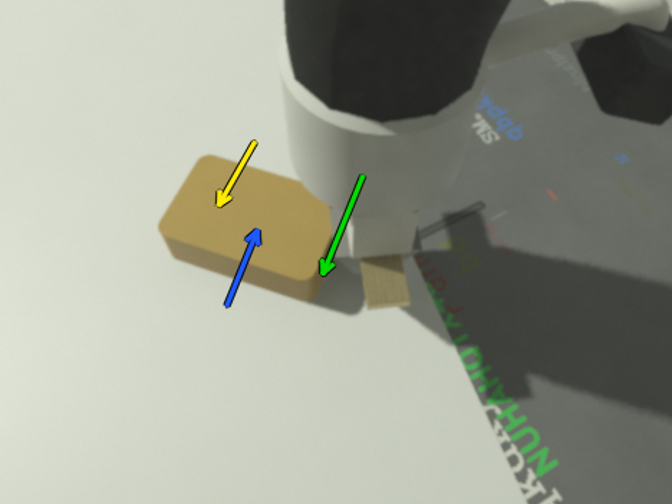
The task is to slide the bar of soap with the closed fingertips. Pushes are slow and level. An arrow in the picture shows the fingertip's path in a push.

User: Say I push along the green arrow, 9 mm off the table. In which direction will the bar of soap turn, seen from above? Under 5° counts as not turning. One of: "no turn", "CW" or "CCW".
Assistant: CW
